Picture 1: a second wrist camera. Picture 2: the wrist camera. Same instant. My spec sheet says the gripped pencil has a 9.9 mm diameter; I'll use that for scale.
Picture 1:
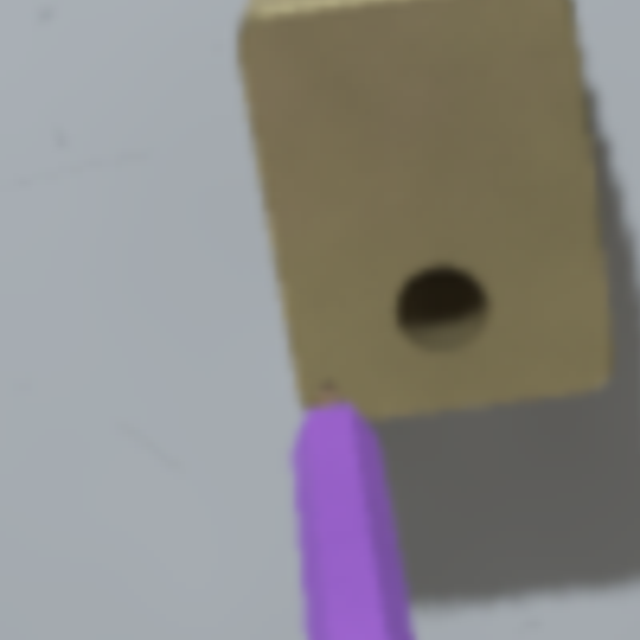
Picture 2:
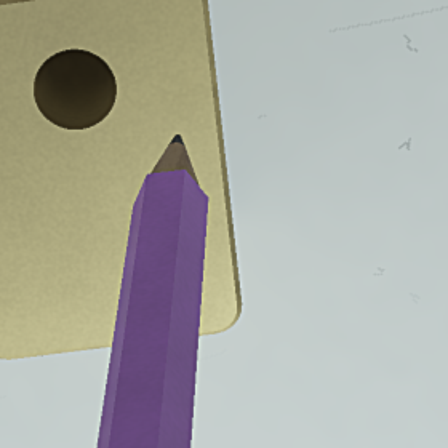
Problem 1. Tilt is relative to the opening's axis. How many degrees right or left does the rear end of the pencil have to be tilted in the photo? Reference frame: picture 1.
4° left.
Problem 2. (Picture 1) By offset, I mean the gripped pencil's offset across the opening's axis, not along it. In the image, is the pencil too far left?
Yes
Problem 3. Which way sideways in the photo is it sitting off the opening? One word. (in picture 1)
left
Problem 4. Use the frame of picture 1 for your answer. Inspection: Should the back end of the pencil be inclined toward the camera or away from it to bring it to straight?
The back end should be inclined 5° away from the camera.
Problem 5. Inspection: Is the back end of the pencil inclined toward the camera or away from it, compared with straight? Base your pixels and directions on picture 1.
The back end is inclined 5° toward the camera.
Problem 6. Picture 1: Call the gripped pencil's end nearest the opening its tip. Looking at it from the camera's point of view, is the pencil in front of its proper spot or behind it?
behind
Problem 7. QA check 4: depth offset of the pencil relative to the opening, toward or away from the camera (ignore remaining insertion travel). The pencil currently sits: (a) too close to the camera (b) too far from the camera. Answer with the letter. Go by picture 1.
b
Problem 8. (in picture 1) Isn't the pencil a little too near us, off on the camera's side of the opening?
No
